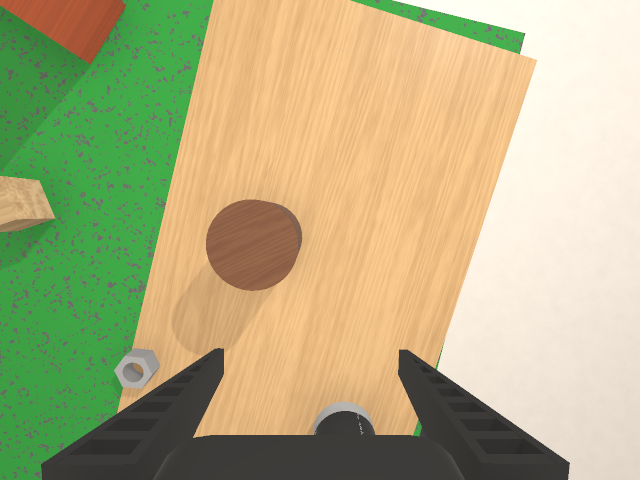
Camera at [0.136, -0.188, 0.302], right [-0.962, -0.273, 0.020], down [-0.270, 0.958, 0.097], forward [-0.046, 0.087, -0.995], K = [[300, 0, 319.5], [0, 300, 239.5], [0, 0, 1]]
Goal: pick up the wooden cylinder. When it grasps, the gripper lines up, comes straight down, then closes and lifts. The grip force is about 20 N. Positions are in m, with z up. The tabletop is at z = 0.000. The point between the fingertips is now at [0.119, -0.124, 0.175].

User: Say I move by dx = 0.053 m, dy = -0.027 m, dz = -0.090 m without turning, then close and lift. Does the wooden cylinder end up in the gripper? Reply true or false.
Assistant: false
